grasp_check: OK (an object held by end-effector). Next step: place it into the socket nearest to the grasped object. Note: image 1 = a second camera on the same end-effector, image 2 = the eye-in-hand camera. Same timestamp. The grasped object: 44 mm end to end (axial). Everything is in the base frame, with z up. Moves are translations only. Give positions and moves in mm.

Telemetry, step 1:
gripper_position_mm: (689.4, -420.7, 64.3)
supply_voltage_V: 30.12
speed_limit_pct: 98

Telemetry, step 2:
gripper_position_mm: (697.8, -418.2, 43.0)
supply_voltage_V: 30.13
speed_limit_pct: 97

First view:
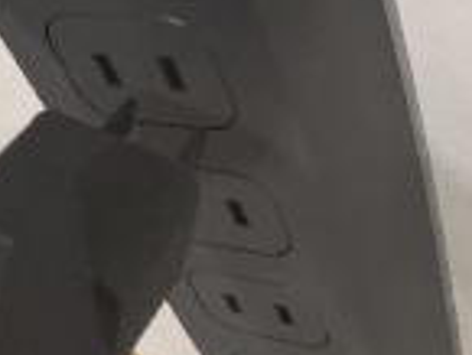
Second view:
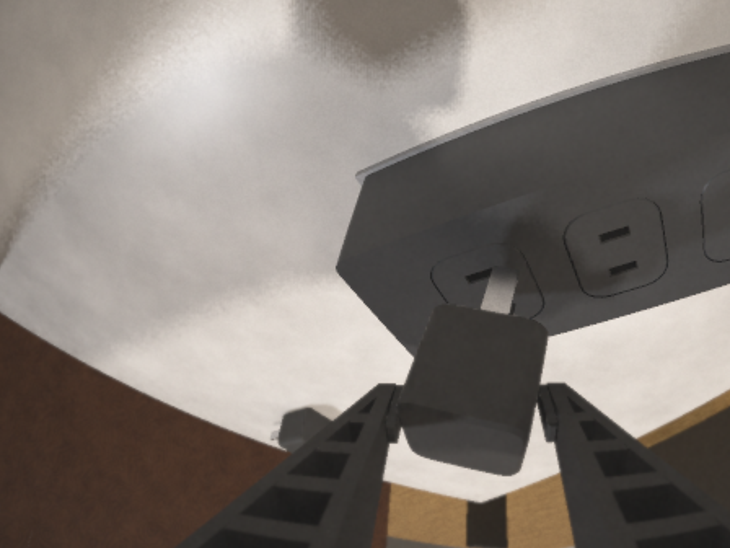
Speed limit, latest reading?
97%

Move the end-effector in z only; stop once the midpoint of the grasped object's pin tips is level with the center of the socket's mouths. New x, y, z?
(697.8, -418.2, 37.7)

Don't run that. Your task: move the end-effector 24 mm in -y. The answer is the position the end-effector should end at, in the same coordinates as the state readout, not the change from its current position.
(697.8, -442.2, 43.0)

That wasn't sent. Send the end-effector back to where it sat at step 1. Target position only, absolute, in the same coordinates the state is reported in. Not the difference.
(689.4, -420.7, 64.3)
